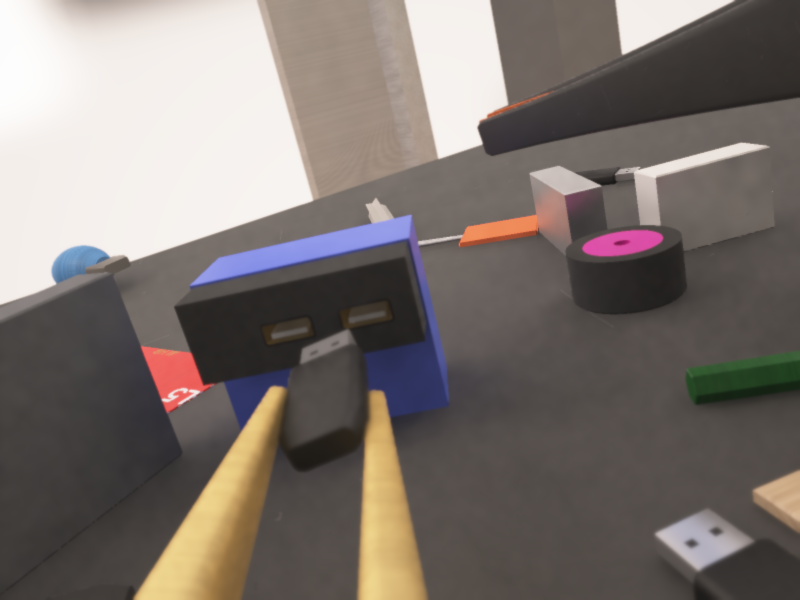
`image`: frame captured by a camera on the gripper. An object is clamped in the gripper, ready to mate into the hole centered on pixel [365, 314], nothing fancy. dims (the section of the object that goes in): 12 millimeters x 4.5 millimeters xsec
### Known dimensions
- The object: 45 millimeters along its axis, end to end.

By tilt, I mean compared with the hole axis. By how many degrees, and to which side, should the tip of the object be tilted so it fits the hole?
6° to the right
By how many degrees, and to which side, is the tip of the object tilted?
6° to the left
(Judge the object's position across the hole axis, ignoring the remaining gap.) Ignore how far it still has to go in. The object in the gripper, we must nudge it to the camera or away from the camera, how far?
To the camera, 4.4 mm.
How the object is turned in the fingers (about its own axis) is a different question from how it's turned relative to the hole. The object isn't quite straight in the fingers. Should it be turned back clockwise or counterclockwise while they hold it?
It should be turned back clockwise, 26 degrees.
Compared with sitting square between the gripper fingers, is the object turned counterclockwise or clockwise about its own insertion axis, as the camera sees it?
Counterclockwise
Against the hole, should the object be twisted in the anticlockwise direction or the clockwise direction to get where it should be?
clockwise
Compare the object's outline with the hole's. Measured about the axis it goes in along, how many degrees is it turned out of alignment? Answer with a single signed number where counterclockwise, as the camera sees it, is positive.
+10 degrees
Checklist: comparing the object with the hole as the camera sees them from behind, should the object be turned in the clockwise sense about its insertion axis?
Yes
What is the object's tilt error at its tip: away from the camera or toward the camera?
The tip is off by 2° away from the camera.
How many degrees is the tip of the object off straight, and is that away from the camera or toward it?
2°, away from the camera
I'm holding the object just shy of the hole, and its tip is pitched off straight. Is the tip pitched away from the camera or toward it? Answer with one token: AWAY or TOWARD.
AWAY
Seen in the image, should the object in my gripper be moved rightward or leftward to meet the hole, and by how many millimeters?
Rightward, 6.3 mm
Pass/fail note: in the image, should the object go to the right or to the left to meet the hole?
To the right
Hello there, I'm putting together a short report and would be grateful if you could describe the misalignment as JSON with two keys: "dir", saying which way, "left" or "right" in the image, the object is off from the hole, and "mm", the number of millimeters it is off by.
{"dir": "left", "mm": 6.3}
